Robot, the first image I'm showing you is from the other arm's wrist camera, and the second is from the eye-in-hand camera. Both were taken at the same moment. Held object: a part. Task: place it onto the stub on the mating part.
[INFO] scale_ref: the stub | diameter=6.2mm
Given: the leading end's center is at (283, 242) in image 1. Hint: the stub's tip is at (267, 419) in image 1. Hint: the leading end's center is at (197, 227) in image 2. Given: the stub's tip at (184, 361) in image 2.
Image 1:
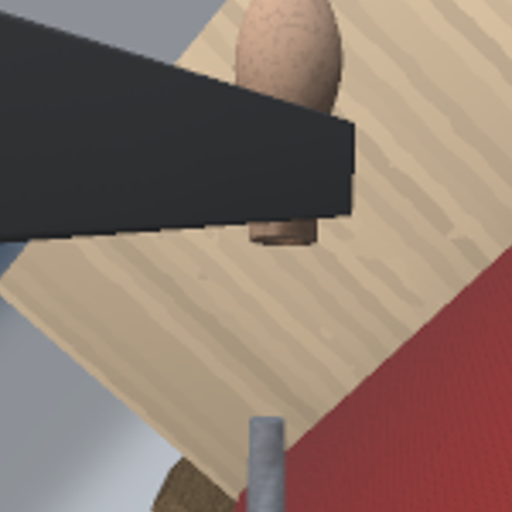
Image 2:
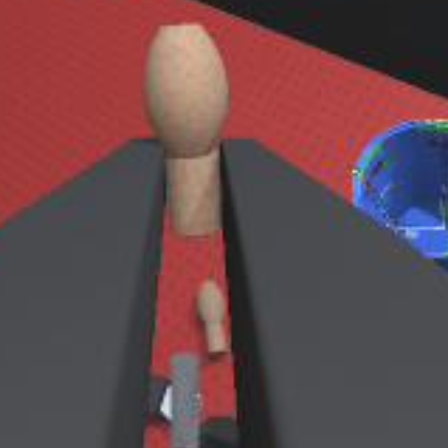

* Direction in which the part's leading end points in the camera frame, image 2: [0.09, 0.99, 0.11]
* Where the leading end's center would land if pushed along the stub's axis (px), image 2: (196, 358)
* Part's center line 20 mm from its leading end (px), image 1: (286, 116)
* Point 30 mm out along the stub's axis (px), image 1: (269, 237)
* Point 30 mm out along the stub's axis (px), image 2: (185, 226)
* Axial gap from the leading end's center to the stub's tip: 29 mm
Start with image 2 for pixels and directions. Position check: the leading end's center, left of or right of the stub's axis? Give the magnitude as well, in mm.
3 mm right
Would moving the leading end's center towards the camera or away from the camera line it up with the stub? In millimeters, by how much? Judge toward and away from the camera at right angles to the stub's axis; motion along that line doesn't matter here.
1 mm towards
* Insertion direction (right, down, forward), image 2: [-0.01, 0.98, 0.19]
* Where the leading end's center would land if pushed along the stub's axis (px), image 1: (280, 421)
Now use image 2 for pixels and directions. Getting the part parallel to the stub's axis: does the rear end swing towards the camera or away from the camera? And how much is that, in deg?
5 deg towards
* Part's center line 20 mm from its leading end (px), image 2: (189, 131)
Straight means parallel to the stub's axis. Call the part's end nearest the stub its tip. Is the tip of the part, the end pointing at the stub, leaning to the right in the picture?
Yes
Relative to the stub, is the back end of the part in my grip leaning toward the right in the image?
No
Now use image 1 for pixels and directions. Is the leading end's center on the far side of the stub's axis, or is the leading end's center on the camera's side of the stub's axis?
Camera's side
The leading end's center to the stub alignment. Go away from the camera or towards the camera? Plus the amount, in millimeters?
2 mm away
